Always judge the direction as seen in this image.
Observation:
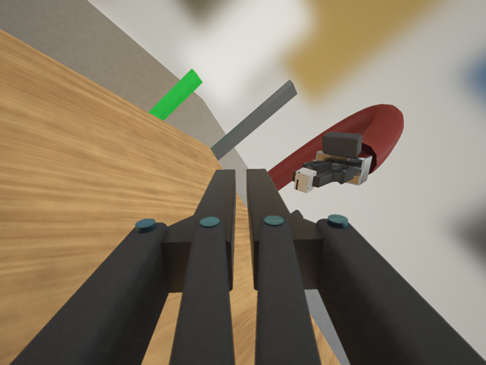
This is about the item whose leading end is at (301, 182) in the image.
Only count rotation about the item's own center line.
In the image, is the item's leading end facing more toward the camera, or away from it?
toward
